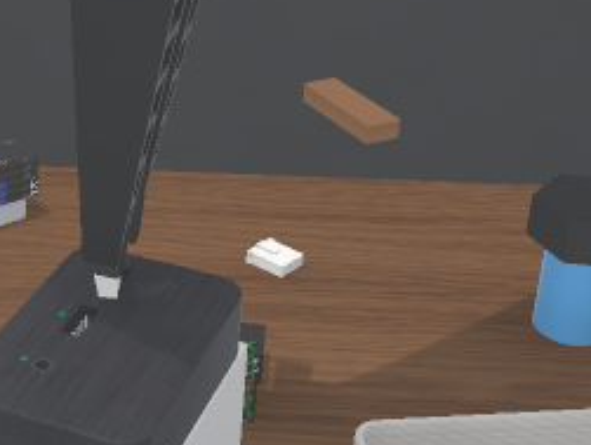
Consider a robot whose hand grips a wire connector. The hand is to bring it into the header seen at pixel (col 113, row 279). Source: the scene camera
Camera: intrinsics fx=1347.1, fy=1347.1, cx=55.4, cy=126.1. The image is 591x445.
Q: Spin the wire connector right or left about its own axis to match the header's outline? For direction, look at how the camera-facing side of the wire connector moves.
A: Left
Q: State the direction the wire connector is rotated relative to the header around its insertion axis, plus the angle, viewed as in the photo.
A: counterclockwise, 30°
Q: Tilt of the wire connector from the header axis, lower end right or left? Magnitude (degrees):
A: Left, 6 degrees
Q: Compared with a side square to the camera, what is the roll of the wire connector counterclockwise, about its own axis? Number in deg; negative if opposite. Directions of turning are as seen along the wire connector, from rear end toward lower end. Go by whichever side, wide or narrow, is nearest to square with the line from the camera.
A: 10
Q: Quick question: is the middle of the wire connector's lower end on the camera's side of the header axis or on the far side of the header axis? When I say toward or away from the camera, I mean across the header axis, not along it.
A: Camera's side
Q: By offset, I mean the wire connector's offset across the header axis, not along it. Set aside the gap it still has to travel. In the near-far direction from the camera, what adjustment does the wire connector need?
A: Move it farther from the camera.
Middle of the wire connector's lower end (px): x=105, y=285
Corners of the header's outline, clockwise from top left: x=115, y=265, x=132, y=269, x=112, y=294, x=94, y=289
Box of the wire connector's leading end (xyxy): [93, 271, 117, 298]
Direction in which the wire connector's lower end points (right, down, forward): [-0.11, 0.91, 0.40]
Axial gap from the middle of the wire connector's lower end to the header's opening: 5.0 mm
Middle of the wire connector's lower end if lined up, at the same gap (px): x=114, y=265
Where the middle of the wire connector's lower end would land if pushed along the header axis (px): x=104, y=299
